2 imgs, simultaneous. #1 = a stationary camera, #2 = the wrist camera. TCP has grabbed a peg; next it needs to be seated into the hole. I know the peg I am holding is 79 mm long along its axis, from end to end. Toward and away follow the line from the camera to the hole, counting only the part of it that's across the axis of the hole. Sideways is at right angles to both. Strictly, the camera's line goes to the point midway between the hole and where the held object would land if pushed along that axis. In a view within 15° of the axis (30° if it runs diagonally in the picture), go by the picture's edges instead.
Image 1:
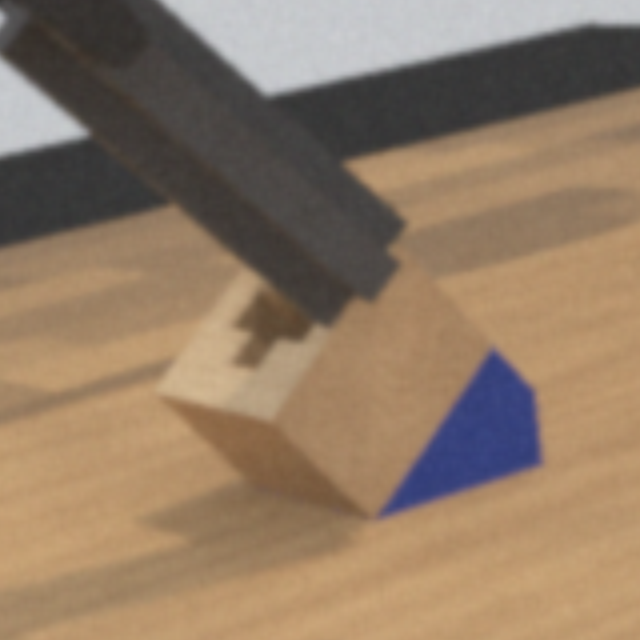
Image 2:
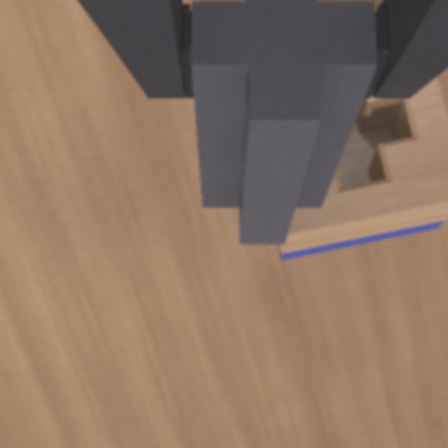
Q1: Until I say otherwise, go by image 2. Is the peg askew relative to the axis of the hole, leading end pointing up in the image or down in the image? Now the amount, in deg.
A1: Down, 4°

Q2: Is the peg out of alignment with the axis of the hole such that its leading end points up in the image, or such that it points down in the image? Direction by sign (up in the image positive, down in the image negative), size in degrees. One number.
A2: -4

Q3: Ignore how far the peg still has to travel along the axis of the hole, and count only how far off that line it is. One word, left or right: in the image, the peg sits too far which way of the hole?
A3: left

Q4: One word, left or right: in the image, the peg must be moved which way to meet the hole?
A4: right

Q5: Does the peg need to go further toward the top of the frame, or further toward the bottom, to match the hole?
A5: Further toward the top

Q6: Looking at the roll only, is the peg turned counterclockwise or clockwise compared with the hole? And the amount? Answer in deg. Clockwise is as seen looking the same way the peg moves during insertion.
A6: Clockwise, 11°

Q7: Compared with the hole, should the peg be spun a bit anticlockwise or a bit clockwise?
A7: anticlockwise
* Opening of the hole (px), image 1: (277, 313)
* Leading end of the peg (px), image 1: (357, 270)
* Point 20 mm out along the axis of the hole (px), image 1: (209, 245)
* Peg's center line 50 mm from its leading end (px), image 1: (160, 99)
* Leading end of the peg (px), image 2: (261, 186)
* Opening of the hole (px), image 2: (351, 126)
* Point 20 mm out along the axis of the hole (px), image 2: (357, 101)
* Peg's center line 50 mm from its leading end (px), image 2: (273, 104)
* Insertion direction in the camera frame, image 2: [0.06, 0.22, 0.97]
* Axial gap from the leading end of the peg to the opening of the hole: 4.2 mm
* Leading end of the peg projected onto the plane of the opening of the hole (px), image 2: (262, 189)
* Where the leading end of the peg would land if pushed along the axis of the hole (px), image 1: (371, 285)

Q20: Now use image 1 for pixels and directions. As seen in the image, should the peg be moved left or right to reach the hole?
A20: Left
